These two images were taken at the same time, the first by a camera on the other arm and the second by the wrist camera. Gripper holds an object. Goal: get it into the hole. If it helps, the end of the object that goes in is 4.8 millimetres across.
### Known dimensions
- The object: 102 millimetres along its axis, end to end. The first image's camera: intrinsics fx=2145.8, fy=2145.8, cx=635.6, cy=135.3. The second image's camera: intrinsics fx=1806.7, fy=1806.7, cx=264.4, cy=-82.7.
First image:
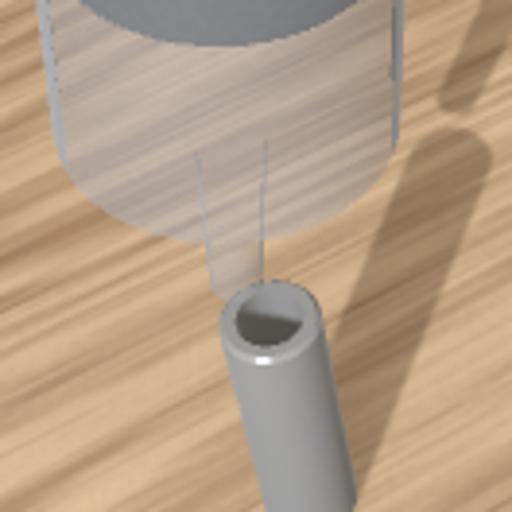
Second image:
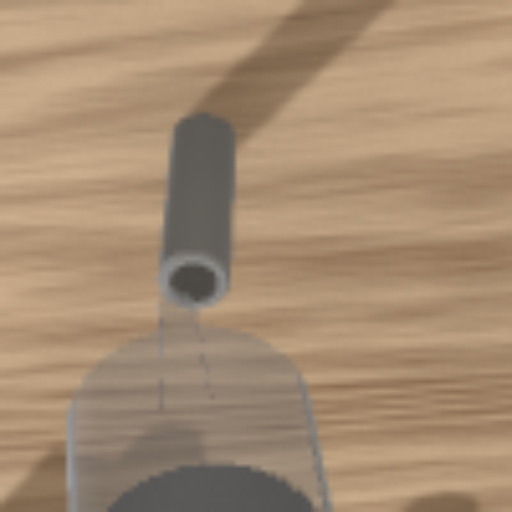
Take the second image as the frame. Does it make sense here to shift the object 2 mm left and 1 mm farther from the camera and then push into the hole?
No. That move goes the wrong way. Swing the object's back end 7° left, pivoting on its tip. Move the object 2 mm right and 1 mm farther from the camera. Then push it straight in.
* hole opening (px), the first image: [269, 318]
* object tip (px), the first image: [236, 281]
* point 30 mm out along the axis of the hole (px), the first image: [206, 48]
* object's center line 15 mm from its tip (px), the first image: [230, 140]
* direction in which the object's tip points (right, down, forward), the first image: [-0.10, 0.69, 0.71]
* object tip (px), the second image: [175, 305]
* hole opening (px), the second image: [193, 282]
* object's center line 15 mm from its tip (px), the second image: [187, 405]
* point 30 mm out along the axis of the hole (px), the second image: [178, 495]
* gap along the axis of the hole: 5 mm
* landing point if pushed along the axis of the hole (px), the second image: [178, 276]
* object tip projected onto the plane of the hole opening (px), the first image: [245, 318]
